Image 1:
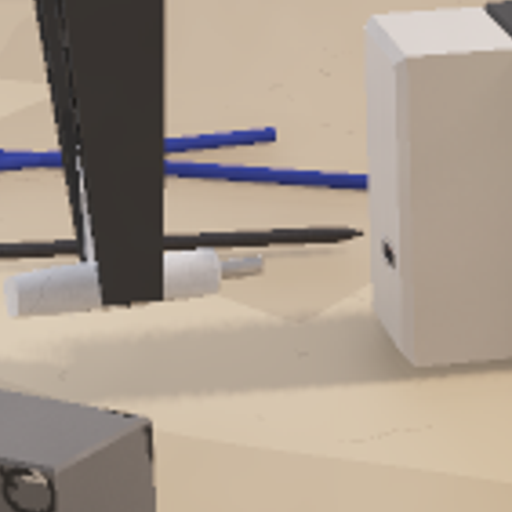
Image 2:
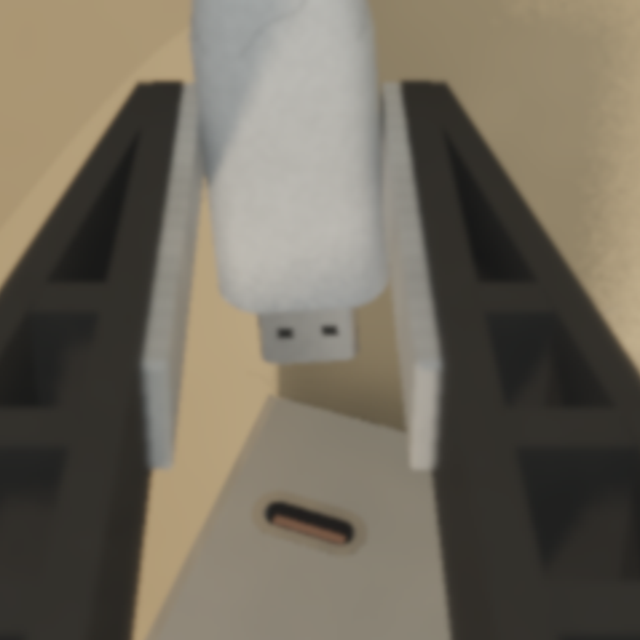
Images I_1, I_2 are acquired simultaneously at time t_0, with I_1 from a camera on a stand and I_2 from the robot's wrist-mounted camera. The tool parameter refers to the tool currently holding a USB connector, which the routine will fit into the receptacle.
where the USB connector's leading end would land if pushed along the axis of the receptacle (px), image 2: [309, 522]
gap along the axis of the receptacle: 19.5 mm
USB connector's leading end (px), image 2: [310, 353]
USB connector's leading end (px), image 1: [258, 266]
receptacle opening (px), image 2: [309, 522]
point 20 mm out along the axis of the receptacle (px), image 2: [310, 349]
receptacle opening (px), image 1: [389, 254]
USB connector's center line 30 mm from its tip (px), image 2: [281, 34]
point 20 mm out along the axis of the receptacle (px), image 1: [254, 266]
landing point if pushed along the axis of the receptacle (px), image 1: [389, 254]
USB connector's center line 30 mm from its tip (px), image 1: [54, 291]

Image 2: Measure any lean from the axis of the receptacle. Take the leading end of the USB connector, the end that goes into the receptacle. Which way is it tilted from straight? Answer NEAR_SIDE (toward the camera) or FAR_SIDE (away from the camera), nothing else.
NEAR_SIDE

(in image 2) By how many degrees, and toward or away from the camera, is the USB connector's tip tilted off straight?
2 degrees, toward the camera.

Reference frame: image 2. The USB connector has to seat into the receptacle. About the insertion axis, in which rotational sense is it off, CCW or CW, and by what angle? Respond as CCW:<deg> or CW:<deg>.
CCW:20

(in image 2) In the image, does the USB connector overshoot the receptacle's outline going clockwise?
No.

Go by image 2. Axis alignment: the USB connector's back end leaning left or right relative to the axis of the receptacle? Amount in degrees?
left, 4°
